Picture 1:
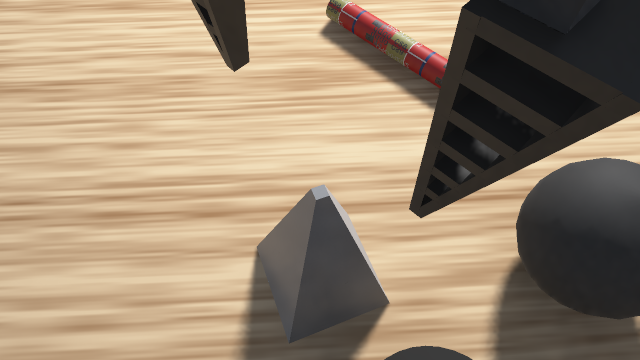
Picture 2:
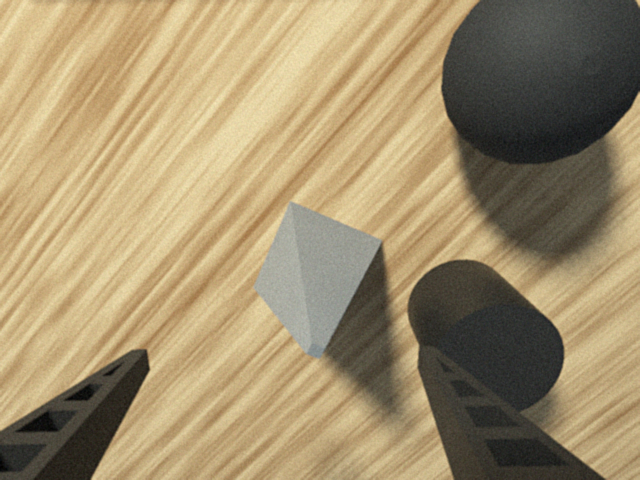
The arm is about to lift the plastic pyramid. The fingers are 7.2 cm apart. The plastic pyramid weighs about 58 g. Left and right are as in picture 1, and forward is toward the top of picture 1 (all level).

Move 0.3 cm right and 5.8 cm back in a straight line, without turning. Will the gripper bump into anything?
No
